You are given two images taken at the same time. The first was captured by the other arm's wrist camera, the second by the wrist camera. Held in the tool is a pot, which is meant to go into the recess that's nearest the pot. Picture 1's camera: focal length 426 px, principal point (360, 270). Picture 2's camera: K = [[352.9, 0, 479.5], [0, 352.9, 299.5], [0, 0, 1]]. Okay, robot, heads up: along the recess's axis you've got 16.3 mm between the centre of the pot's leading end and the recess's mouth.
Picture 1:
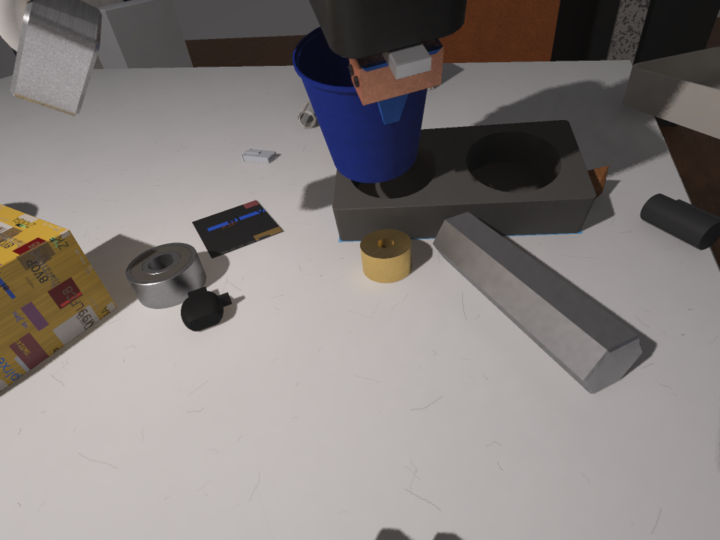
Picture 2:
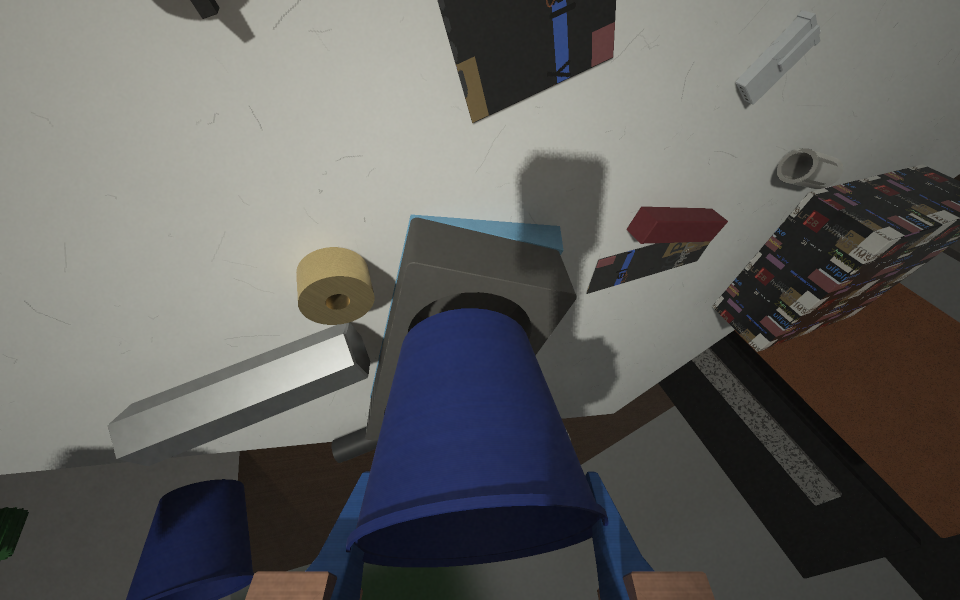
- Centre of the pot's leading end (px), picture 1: (374, 153)
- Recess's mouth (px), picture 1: (392, 167)
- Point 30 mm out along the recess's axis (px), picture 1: (389, 127)
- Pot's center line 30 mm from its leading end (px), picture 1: (370, 110)
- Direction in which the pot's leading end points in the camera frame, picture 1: [0.11, 0.58, 0.81]
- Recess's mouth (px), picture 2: (470, 336)
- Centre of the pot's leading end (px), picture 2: (465, 351)
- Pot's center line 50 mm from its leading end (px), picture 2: (475, 485)
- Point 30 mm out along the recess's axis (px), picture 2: (475, 395)
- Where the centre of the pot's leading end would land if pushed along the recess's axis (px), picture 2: (463, 321)
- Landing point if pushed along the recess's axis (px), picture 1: (377, 174)
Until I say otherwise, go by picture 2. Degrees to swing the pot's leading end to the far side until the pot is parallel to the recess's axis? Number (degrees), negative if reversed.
0.3
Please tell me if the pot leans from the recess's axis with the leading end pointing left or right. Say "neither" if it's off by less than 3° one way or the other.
neither
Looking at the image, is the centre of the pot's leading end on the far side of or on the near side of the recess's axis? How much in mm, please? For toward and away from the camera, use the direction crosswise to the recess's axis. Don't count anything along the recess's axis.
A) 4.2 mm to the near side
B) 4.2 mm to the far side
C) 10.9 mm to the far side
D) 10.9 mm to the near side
D
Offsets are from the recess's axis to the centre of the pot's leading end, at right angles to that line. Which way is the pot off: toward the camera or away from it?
Toward the camera, 10.9 mm.
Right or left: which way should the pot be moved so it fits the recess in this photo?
right
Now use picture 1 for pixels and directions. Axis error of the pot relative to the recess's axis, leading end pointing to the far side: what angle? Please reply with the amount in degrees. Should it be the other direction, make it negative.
-0.4
